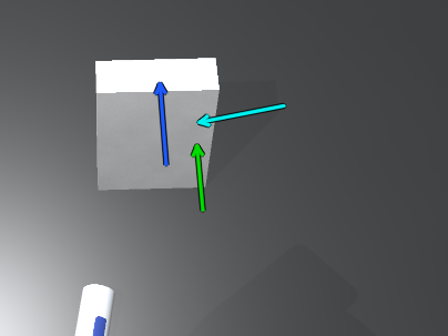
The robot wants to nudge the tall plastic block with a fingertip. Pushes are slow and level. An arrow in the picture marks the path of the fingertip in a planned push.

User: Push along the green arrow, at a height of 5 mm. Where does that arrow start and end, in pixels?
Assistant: From [202, 209] to [197, 146]

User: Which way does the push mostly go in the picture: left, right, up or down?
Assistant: up

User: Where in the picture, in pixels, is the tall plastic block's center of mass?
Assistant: [153, 127]

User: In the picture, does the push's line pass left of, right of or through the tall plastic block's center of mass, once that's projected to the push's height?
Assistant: Right of it

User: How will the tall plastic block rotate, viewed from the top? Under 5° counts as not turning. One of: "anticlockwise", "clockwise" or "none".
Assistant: anticlockwise
